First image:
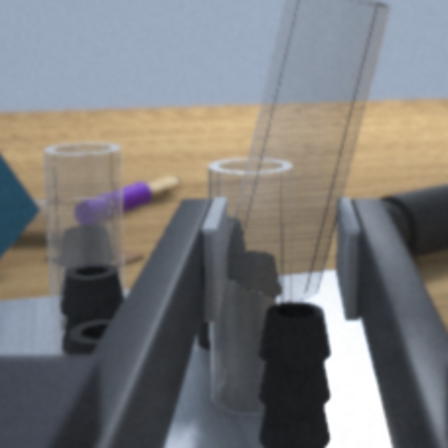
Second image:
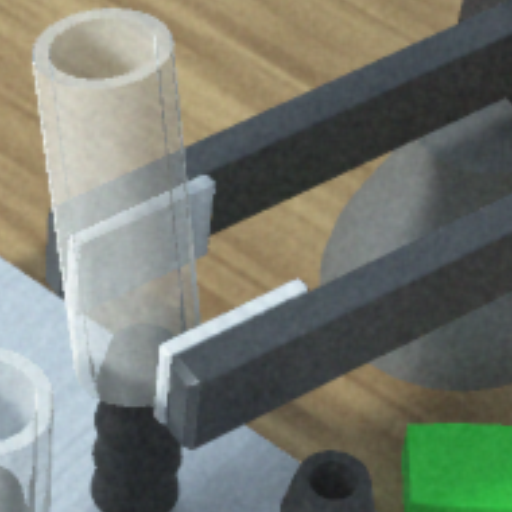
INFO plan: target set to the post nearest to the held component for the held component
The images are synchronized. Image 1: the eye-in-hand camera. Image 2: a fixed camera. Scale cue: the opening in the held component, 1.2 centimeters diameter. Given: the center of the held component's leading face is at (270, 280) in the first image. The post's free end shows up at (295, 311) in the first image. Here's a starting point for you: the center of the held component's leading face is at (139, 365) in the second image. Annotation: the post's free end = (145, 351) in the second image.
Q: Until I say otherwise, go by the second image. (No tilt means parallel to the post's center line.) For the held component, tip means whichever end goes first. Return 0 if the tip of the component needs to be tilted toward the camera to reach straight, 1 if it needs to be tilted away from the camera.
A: 1
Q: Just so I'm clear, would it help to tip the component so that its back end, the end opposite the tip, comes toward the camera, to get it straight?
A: Yes
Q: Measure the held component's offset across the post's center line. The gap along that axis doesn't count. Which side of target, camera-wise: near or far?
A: Near.
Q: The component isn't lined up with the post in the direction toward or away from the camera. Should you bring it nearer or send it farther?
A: Farther
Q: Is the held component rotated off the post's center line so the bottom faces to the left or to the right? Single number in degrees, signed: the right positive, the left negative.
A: +8.4
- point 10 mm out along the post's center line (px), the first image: (295, 248)
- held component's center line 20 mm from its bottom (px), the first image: (299, 159)
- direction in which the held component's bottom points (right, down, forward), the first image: [-0.23, 0.96, 0.13]
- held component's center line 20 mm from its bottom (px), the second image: (124, 234)
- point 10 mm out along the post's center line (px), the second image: (149, 298)
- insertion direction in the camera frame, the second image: [-0.03, 0.61, 0.79]
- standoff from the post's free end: 0.4 cm
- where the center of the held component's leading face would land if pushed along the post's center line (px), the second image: (138, 384)
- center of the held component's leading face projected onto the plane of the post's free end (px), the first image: (270, 302)
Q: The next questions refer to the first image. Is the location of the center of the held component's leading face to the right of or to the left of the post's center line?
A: left
